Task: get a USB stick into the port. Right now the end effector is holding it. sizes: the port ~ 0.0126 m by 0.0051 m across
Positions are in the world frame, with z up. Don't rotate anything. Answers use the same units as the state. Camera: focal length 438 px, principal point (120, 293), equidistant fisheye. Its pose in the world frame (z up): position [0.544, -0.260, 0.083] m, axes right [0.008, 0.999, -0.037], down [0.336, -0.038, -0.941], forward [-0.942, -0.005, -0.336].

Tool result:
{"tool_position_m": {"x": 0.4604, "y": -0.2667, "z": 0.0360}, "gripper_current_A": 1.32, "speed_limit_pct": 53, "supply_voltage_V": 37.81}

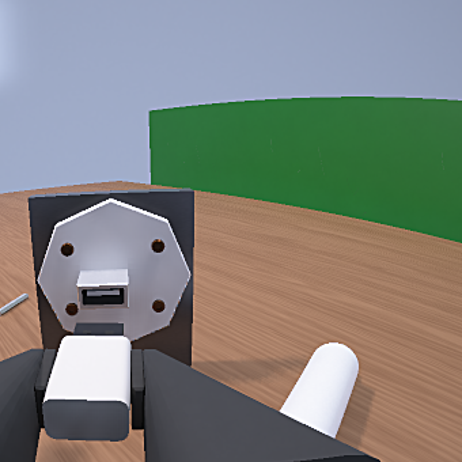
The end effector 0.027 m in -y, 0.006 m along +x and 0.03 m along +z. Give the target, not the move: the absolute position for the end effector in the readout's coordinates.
{"x": 0.4664, "y": -0.2937, "z": 0.0660}

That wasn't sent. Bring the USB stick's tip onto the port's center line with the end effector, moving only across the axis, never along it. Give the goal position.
{"x": 0.4604, "y": -0.2665, "z": 0.0373}

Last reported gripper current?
1.32 A
